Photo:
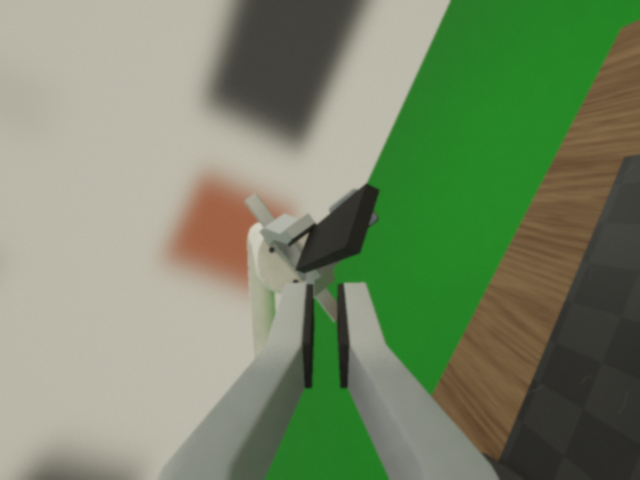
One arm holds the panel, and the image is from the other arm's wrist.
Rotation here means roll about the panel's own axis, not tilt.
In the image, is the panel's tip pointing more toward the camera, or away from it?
toward
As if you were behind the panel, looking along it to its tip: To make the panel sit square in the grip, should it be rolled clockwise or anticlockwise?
anticlockwise
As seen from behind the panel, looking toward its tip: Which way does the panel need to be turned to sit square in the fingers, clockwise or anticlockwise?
anticlockwise
